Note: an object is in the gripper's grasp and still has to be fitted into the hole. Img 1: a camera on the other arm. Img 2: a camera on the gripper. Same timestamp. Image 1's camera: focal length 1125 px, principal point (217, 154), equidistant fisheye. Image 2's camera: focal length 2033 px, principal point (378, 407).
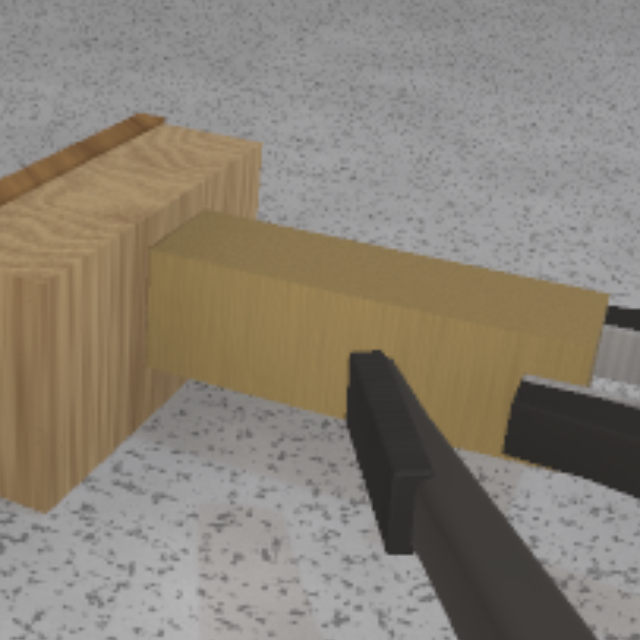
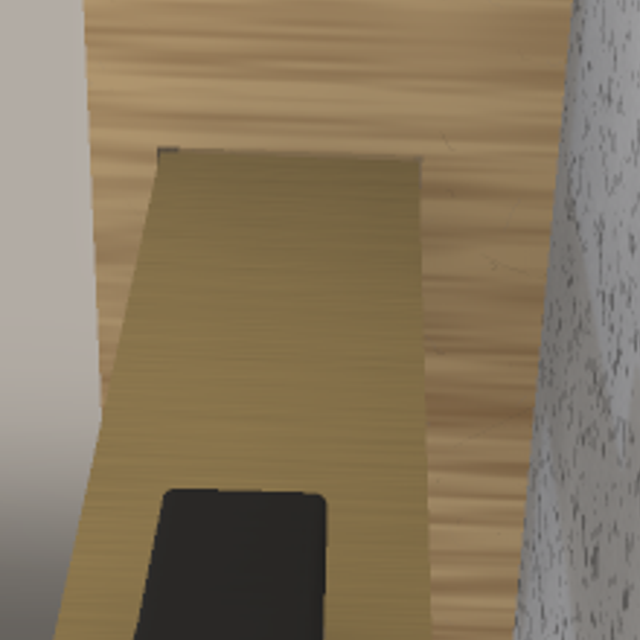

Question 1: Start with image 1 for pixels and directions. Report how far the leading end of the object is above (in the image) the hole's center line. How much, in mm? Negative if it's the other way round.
-0.1
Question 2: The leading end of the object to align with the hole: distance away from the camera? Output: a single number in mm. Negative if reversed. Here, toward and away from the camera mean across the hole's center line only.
0.1
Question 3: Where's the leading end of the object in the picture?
(177, 286)
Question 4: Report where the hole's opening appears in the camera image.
(176, 285)
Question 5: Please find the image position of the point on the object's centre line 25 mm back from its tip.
(289, 313)
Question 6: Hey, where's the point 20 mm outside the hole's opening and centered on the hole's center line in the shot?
(265, 307)
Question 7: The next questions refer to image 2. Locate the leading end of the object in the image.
(288, 270)
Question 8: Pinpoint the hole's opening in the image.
(288, 268)
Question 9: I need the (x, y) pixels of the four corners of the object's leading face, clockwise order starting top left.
(160, 152), (418, 161), (407, 380), (165, 372)
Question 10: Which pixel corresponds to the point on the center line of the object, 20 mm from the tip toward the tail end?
(279, 371)
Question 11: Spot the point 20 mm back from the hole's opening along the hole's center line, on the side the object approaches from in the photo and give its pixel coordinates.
(280, 369)
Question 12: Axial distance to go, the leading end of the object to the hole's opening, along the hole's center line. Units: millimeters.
0.3 mm
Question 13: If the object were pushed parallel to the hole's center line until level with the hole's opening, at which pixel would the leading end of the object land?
(288, 269)
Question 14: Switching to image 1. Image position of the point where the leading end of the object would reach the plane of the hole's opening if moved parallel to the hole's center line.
(176, 285)
